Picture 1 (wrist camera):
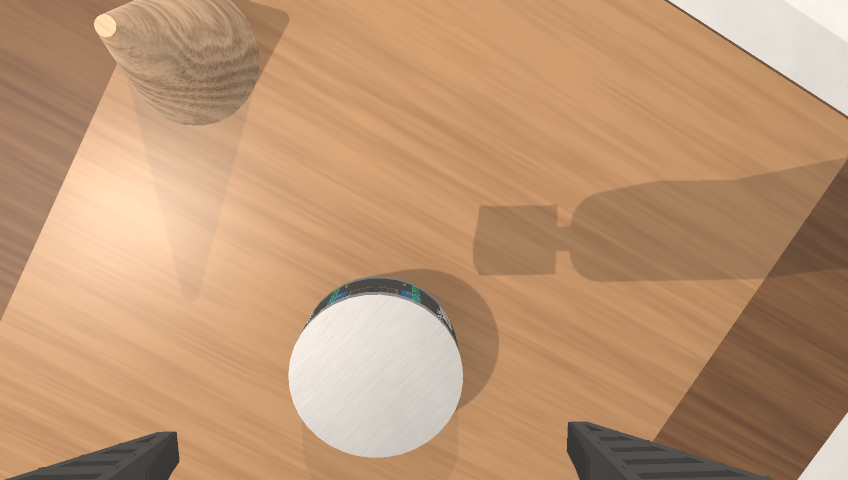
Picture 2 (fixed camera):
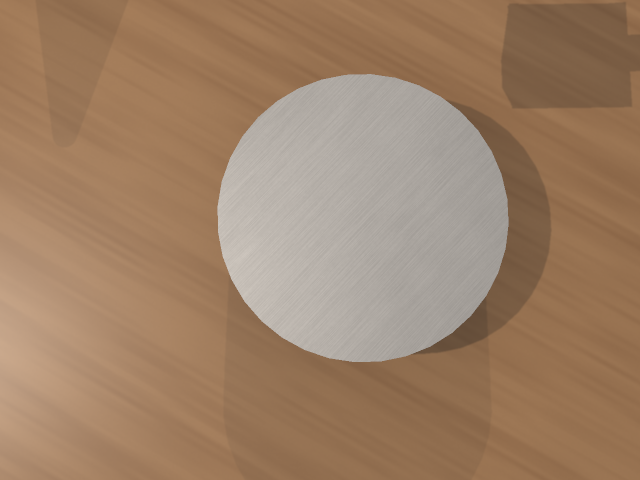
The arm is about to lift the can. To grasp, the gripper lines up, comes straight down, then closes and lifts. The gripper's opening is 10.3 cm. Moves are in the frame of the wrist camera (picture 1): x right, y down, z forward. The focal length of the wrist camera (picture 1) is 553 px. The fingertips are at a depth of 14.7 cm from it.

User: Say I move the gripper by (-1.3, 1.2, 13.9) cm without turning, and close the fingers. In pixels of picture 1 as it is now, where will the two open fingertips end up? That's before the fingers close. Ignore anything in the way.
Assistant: (272, 368) and (472, 364)

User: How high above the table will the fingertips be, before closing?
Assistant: 1.9 cm

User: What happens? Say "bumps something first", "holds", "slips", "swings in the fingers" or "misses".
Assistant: holds
